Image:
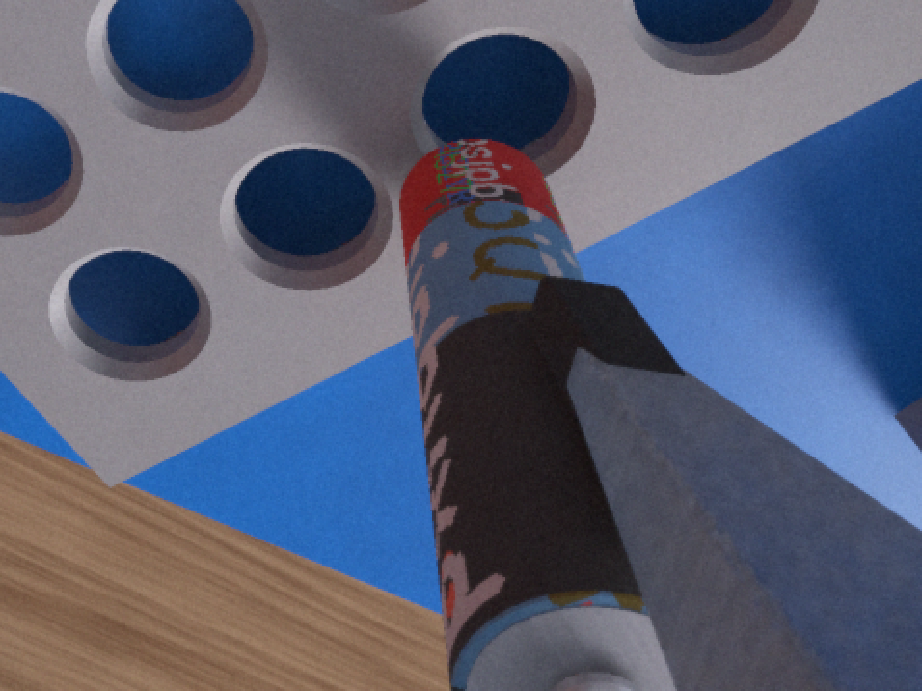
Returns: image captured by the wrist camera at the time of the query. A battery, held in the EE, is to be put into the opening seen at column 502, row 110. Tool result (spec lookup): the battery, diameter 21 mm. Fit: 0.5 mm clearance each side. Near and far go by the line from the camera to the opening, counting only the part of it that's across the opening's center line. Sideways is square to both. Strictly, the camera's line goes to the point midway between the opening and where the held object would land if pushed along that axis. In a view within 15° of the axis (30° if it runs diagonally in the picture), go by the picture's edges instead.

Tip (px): [474, 204]
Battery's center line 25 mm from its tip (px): [501, 317]
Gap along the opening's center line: 4.9 mm
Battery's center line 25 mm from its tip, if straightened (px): [515, 326]
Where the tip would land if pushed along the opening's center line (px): [467, 185]
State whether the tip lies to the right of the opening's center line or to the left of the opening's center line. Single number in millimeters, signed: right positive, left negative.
-8.4
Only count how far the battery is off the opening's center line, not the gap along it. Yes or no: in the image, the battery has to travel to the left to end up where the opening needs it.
No
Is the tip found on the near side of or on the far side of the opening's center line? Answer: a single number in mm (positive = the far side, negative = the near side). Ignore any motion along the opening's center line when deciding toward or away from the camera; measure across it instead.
+9.9
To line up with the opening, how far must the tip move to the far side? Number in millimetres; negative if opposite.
-9.9
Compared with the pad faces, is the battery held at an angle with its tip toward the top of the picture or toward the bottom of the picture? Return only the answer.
Up
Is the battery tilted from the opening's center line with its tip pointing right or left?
Right
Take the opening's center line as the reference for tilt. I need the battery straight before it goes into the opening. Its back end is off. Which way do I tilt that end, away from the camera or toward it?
Away from the camera.
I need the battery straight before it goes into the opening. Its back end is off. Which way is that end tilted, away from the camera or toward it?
Toward the camera.
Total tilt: 4.8 deg
